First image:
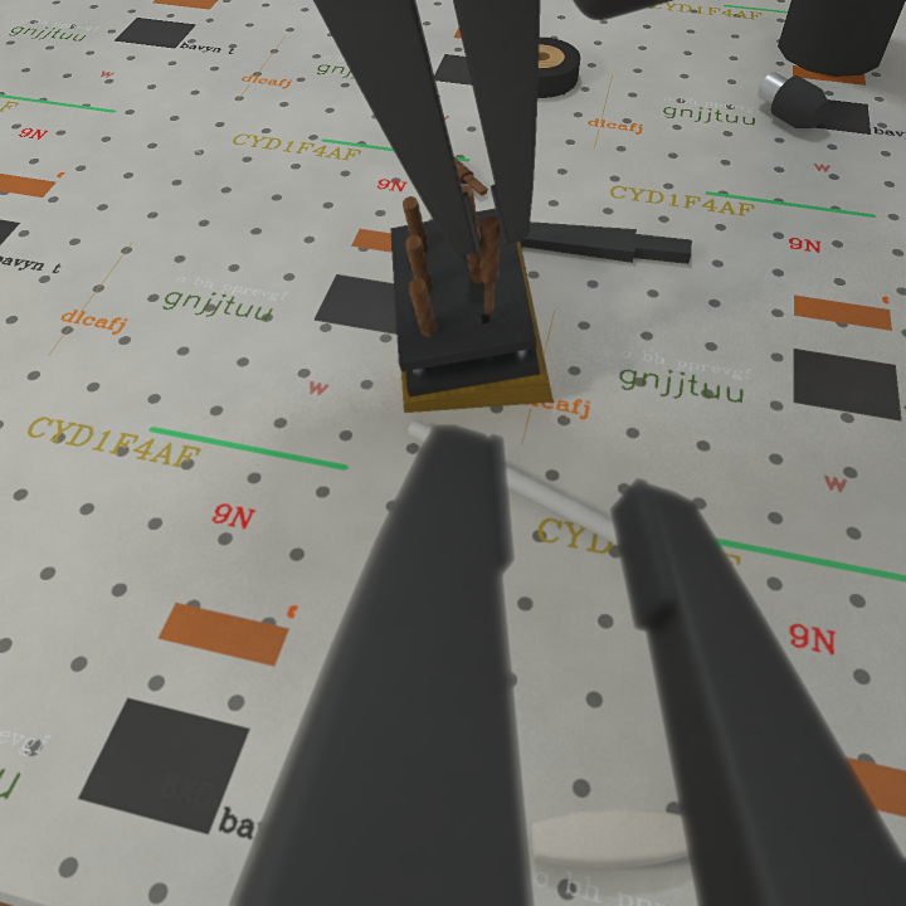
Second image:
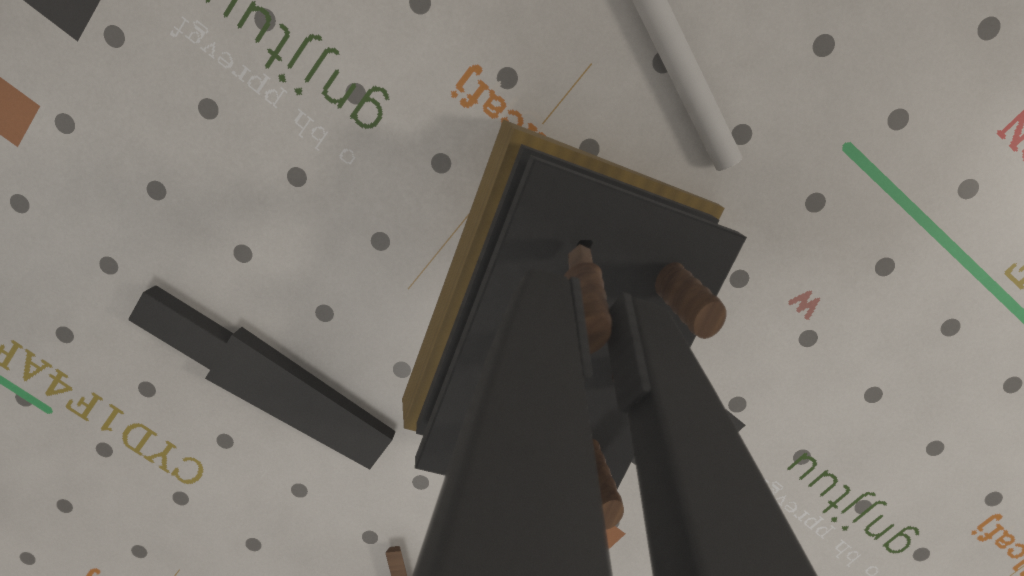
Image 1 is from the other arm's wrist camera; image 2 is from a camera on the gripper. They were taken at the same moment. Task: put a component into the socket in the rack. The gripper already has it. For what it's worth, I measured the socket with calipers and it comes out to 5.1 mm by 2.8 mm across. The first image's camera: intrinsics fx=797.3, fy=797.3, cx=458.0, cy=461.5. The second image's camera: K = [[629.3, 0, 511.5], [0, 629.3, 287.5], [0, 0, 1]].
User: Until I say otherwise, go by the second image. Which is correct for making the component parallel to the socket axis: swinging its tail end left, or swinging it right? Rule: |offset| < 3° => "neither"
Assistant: right
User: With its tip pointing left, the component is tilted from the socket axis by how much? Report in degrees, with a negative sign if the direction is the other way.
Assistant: -10
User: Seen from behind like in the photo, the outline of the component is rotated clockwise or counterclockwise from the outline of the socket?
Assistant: clockwise
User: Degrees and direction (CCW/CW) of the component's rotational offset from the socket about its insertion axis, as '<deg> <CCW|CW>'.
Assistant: 25 CW
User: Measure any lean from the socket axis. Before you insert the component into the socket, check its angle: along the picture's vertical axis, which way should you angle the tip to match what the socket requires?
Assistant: Down
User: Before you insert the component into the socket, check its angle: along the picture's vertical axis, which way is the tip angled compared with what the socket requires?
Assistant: Up
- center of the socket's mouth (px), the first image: (485, 318)
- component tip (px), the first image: (489, 309)
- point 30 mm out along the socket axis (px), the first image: (473, 251)
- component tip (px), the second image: (577, 253)
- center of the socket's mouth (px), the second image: (582, 250)
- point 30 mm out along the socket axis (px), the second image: (624, 309)
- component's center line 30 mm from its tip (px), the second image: (586, 322)
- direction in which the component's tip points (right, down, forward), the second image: [0.05, -0.40, 0.91]
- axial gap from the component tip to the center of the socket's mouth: 3.7 mm
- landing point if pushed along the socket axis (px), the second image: (573, 247)
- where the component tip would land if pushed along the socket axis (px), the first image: (490, 317)
